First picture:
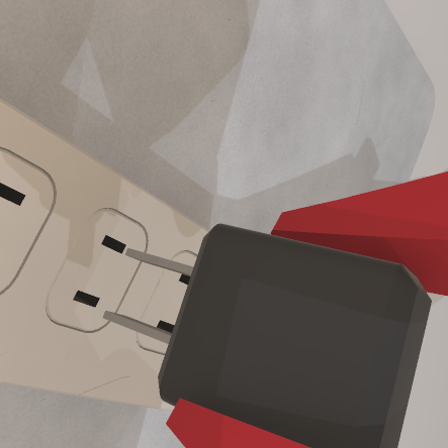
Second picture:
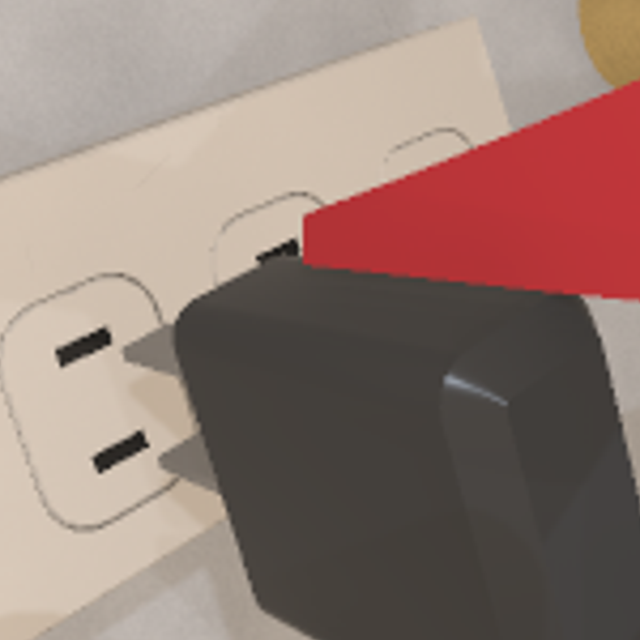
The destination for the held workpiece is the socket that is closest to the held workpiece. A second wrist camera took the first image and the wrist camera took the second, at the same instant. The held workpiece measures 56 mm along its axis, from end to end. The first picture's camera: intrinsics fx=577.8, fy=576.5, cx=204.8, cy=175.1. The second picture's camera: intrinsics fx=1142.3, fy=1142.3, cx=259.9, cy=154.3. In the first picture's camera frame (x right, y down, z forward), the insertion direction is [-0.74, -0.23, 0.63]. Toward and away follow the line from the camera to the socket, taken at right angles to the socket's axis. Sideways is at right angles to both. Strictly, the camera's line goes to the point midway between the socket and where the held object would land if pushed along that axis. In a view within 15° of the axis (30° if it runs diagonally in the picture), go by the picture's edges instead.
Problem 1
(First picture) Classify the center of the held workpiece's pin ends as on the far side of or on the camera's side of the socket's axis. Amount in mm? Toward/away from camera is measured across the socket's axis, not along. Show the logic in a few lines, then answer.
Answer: The first picture: tip at [124, 285], socket at [100, 271]
The second picture: tip at [163, 395], socket at [102, 399]
Let g be the gap along the axis, d the offset away from the first picture's camera, and s the offset downward in the first picture
s ≈ 0.2 mm
In the first picture it looks 5.4 mm out along the axis: 0.71 g + 0.71 d = 5.4
In the second picture it looks 6.4 mm out along the axis: 0.47 g - 0.79 d - 0.38 s = 6.4
Solving: g = 9.9 mm, d = -2.3 mm
Answer: camera's side, 2.3 mm
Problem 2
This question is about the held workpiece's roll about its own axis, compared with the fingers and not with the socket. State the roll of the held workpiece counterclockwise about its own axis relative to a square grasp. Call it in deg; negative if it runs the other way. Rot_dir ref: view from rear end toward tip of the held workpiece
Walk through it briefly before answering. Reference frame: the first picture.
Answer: Across its tip, its midline runs from [111, 320] to [136, 251]
Square in the fingers, that would run from [103, 315] to [143, 257]
So it's rolled about 22° counterclockwise
Answer: +22
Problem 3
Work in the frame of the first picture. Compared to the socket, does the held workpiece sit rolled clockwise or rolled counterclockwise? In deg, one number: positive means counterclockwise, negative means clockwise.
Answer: +3
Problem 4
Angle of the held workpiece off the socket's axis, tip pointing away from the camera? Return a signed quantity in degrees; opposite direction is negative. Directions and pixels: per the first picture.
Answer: -2
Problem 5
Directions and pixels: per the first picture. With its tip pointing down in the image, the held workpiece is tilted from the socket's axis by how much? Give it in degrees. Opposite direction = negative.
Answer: +7
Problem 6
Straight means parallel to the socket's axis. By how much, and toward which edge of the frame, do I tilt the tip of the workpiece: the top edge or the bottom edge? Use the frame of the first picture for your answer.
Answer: 7° toward the top edge
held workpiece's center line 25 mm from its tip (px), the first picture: [227, 320]
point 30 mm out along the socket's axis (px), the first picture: [204, 327]
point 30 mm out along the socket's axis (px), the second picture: [257, 415]
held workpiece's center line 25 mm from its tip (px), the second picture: [310, 444]
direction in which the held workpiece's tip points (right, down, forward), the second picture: [-0.59, 0.00, 0.81]
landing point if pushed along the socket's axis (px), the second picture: [118, 390]
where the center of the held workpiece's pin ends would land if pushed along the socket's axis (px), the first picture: [93, 268]
